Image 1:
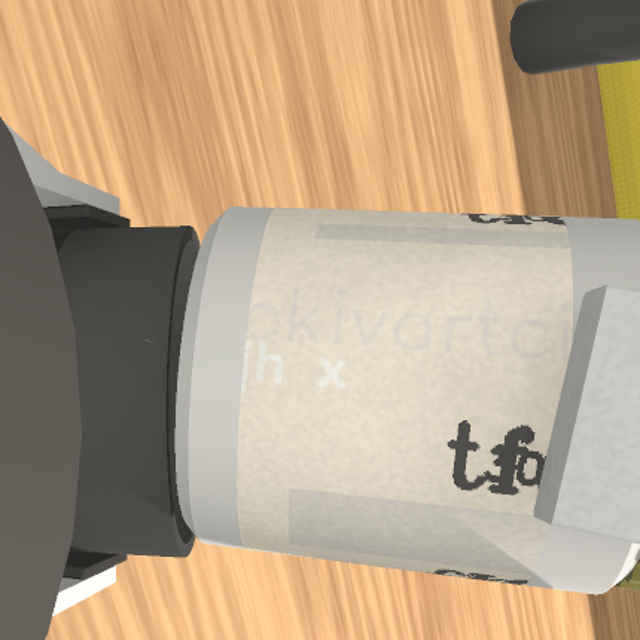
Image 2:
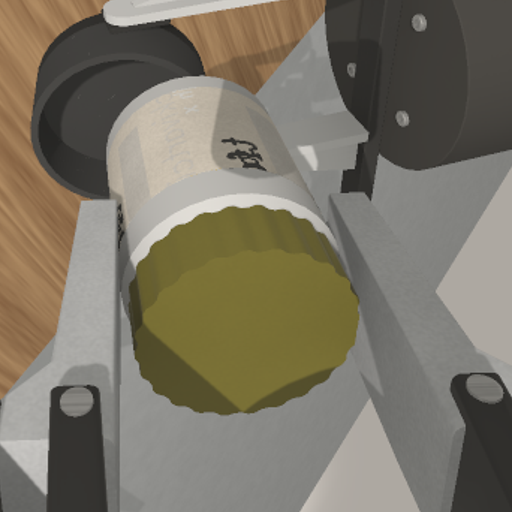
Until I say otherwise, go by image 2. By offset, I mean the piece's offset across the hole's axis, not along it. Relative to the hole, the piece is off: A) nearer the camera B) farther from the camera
B

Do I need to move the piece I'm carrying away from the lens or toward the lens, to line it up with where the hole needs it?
I need to move it toward the lens.

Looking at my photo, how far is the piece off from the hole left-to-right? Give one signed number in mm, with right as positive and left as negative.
+17.3 mm

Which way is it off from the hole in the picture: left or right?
Right

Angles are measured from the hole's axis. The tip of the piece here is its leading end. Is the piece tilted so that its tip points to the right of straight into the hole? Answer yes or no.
no

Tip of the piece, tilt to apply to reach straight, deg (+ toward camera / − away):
4°

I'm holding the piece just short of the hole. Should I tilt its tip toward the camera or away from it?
Toward the camera.

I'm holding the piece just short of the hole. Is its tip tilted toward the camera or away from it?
Away from the camera.
